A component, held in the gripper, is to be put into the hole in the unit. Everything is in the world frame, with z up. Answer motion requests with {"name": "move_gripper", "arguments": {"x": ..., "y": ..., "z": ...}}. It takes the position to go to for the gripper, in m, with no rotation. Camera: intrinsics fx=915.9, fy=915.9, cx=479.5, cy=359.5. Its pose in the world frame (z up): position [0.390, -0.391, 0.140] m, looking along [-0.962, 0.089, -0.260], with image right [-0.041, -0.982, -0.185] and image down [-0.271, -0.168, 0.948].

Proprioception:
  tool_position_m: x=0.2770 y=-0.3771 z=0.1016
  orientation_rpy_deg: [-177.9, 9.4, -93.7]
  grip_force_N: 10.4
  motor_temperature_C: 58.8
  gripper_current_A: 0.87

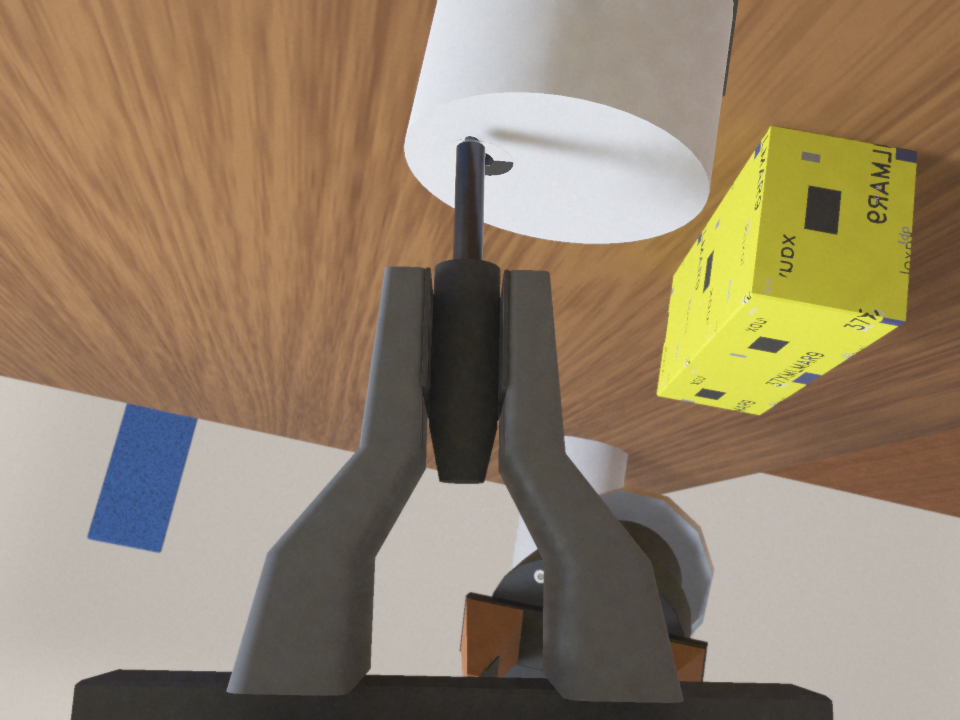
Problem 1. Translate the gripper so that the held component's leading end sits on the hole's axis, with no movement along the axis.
{"name": "move_gripper", "arguments": {"x": 0.2694, "y": -0.3774, "z": 0.1016}}
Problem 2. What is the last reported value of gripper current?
0.87 A
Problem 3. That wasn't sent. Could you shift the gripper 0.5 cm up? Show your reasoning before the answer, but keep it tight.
Now at x=0.2770 y=-0.3771 z=0.1016
Move by x=0.0000 y=0.0000 z=0.0050
x: 0.2770 + 0.0000 = 0.2770
y: -0.3771 + 0.0000 = -0.3771
z: 0.1016 + 0.0050 = 0.1066
=> {"name": "move_gripper", "arguments": {"x": 0.2770, "y": -0.3771, "z": 0.1066}}
